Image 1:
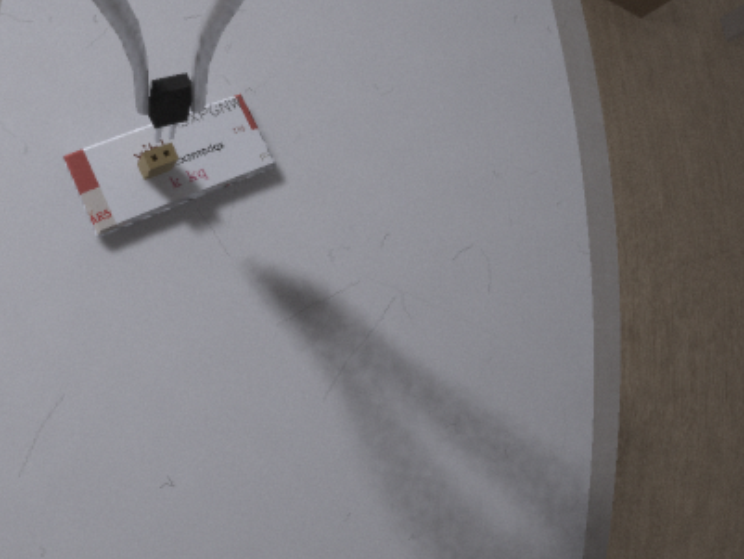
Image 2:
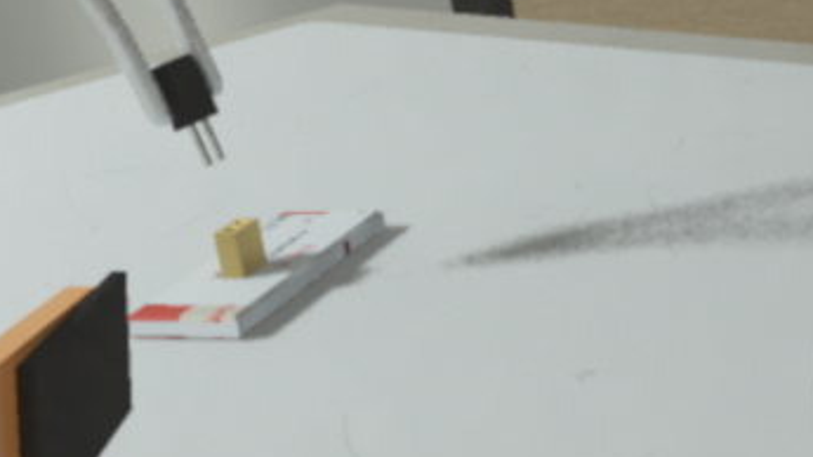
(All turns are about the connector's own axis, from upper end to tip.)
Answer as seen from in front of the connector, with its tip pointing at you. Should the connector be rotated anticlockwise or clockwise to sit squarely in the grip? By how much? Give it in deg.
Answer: Anticlockwise, 19°
